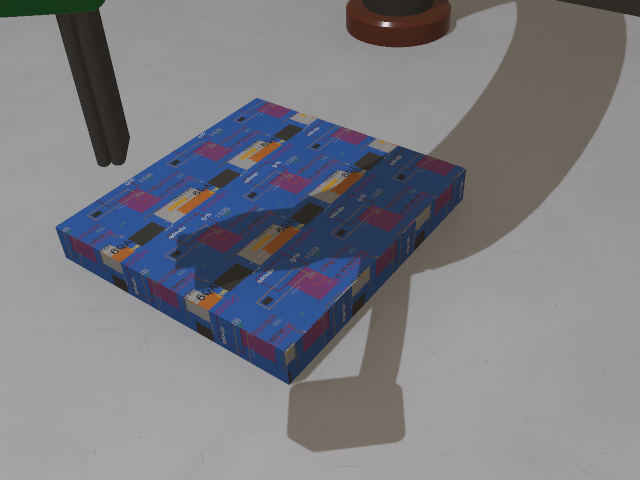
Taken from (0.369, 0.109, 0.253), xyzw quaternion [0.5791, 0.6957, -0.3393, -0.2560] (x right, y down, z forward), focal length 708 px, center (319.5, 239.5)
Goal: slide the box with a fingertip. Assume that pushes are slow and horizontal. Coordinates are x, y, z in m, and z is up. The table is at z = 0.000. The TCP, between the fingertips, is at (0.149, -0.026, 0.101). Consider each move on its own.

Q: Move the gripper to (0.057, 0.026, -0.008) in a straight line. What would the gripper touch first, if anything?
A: The box

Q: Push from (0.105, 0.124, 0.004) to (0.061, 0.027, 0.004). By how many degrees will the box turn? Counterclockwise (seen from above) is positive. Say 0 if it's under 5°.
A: 11

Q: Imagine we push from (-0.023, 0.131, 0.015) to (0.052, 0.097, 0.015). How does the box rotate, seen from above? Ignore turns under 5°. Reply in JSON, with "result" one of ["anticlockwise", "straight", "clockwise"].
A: {"result": "clockwise"}

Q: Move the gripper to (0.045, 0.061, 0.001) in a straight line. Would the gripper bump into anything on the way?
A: Yes.

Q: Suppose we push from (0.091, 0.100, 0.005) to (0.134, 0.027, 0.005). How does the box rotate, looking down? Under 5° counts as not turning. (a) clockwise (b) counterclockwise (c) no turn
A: a

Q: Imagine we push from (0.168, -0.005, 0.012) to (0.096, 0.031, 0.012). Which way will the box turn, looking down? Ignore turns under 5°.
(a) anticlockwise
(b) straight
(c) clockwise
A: a

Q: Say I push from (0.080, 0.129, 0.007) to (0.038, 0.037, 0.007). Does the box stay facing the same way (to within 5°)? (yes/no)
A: no

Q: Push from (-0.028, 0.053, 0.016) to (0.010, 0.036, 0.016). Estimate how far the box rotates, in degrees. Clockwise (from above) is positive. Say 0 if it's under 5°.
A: 0

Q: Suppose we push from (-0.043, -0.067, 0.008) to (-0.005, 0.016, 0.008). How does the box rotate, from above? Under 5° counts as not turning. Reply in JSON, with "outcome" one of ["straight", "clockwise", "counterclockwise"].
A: {"outcome": "clockwise"}

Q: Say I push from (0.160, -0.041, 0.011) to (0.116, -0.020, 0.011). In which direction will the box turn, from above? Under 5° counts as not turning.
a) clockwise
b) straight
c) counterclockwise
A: b

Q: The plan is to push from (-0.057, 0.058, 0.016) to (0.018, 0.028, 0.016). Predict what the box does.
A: It slides along with almost no turn.

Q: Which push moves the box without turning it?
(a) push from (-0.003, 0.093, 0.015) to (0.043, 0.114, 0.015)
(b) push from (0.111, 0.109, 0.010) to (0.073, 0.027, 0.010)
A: (b)

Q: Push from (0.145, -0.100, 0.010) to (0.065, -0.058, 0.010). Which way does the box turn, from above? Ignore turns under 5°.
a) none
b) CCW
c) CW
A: c
